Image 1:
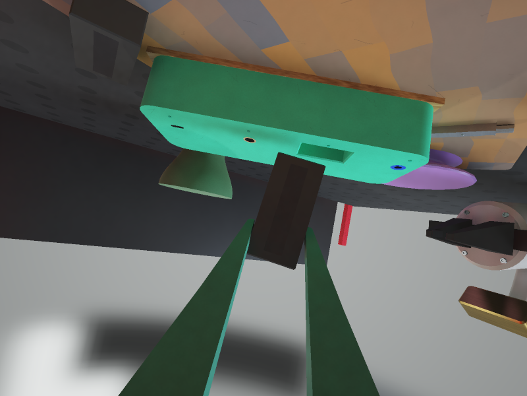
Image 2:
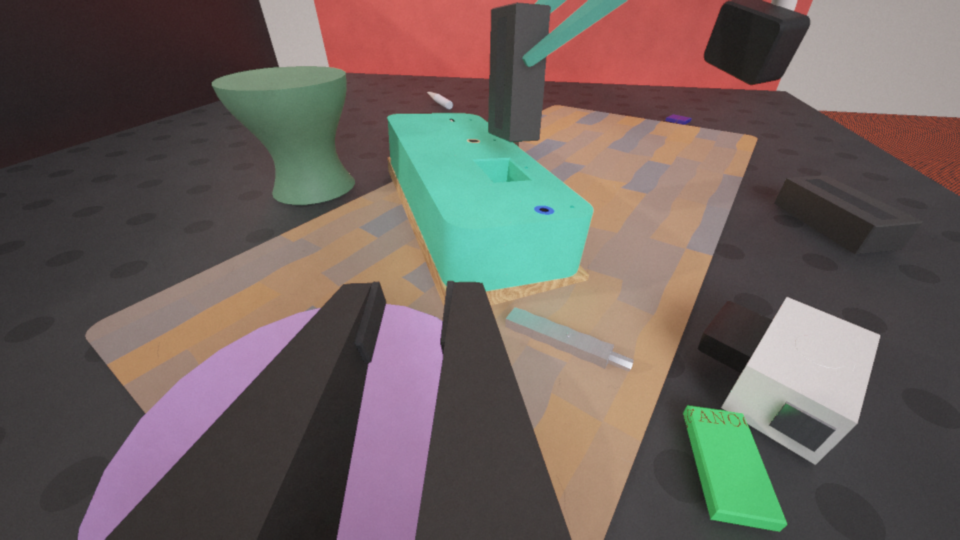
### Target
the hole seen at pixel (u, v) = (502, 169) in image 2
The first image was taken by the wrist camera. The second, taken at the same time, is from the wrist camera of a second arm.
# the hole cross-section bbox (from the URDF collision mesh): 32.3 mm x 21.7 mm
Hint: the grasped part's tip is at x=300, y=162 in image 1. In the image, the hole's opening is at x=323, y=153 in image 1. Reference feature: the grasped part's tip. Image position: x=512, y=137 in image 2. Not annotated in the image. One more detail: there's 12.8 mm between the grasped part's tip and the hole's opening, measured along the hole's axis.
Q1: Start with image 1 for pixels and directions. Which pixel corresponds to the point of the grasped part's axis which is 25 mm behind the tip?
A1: x=288, y=201
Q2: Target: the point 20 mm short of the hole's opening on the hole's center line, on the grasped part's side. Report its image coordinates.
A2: x=318, y=182
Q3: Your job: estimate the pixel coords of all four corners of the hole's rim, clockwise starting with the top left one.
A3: x=301, y=143, x=352, y=152, x=342, y=163, x=297, y=154
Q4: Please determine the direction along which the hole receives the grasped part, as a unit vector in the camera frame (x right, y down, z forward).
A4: [0.19, -0.97, 0.17]
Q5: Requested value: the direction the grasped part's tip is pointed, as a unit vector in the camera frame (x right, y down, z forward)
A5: [0.31, -0.94, 0.15]
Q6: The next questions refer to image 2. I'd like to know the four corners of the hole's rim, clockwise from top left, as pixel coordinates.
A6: x=474, y=159, x=509, y=158, x=533, y=179, x=494, y=182
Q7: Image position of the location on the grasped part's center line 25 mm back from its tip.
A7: x=515, y=89
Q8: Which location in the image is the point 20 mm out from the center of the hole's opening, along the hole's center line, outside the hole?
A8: x=506, y=132
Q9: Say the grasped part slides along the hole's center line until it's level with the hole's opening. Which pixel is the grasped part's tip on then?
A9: x=510, y=159
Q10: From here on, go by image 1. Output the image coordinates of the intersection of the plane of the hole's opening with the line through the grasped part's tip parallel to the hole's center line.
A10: x=303, y=143
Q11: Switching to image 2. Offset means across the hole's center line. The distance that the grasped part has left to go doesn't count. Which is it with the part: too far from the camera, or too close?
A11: Too far from the camera, 18.0 mm.
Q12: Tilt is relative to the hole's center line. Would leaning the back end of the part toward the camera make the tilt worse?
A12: No
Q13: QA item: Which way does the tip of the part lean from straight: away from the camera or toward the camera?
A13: The tip leans 6° toward the camera.
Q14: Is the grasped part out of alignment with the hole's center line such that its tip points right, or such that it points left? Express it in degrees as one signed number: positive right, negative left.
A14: 4
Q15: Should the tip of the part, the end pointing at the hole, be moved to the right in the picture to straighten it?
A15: No
